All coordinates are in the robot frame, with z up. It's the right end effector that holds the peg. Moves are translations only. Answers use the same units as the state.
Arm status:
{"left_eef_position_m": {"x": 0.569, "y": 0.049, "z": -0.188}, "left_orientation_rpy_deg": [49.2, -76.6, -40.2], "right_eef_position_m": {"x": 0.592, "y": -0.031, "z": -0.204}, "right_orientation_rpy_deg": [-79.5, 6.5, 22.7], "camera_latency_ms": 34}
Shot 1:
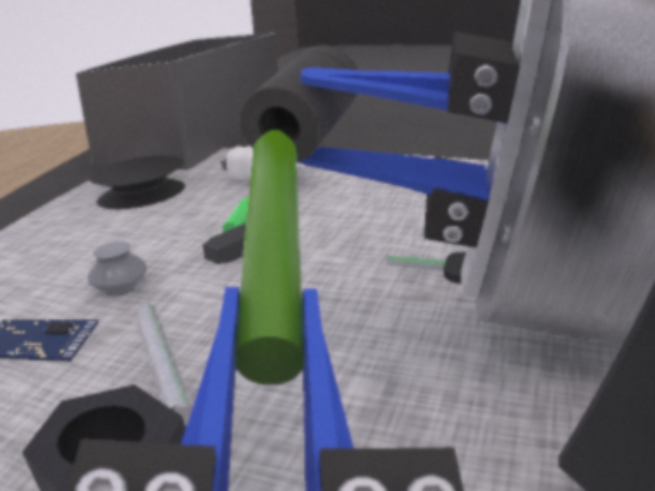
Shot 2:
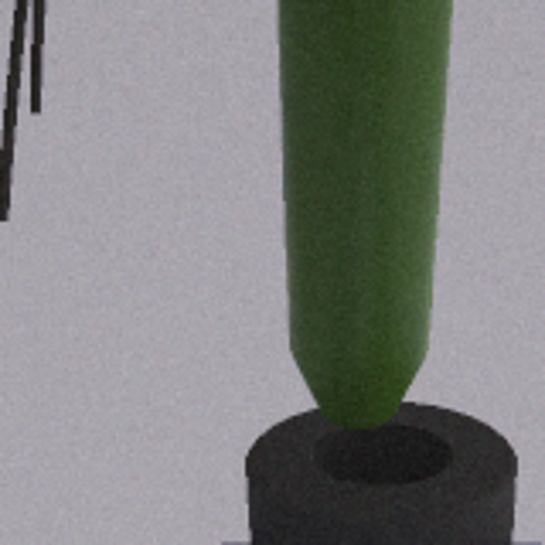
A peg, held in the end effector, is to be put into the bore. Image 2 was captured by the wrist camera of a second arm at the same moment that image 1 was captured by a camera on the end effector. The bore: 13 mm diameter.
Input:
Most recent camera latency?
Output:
34 ms
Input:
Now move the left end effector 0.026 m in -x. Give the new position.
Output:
{"x": 0.543, "y": 0.049, "z": -0.188}
